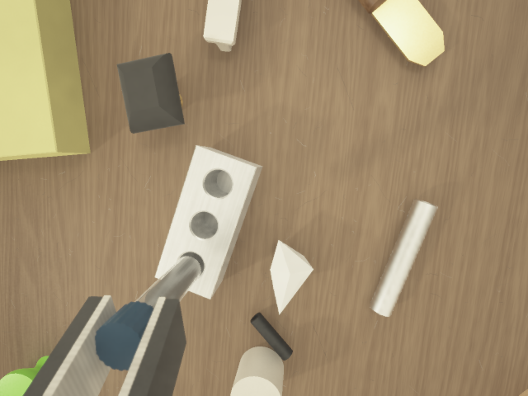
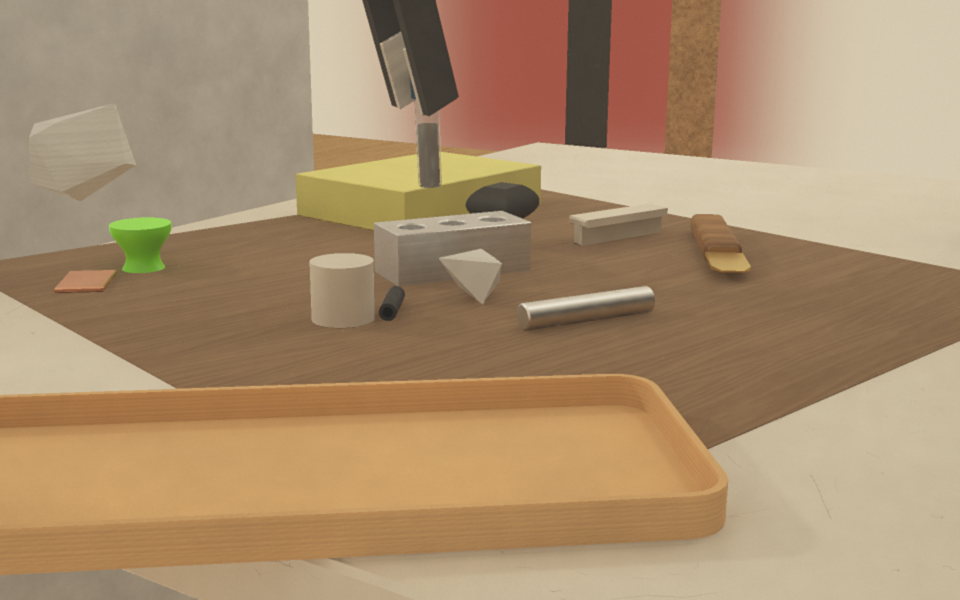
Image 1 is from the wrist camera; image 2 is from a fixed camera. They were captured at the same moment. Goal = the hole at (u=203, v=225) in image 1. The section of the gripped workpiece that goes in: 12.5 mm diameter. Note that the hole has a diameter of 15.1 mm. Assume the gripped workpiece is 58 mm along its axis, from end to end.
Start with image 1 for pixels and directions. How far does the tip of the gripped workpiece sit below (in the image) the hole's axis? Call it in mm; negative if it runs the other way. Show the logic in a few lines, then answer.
Leading end at (188, 268), hole at (203, 225)
Gap along the axis ≈ 21.8 mm
Pushed straight in, it lands at (203, 254)
Its miss has a component of 28.4 px down in the image
Scale that way ≈ 1.81 px/mm
Offset = 28.4 / 1.81 = 15.7 mm
Answer: 15.7

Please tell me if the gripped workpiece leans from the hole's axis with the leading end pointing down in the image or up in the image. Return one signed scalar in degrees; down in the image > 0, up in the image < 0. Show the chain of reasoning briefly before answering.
Leading end at (188, 268)
50 mm back along its center line: (132, 330)
If it were straight, that would be at (132, 323)
The difference has a component of 7.6 px down in the image
At about 3.01 px/mm, that's 7.6 / 3.01 = 2.5 mm
Its back end leans asin(2.5 / 50) = 3° that way, so its leading end points up in the image
Answer: -3
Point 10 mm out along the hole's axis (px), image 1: (197, 229)
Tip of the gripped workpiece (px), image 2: (430, 185)
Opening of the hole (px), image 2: (452, 222)
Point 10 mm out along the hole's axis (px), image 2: (452, 204)
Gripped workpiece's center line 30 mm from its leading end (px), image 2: (427, 128)
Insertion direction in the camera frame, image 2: [-0.01, 0.96, 0.27]
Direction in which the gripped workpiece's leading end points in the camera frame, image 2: [0.03, 0.95, 0.31]
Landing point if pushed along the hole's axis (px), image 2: (430, 226)

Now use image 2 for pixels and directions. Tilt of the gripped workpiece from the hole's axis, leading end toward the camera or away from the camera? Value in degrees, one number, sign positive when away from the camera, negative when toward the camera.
2
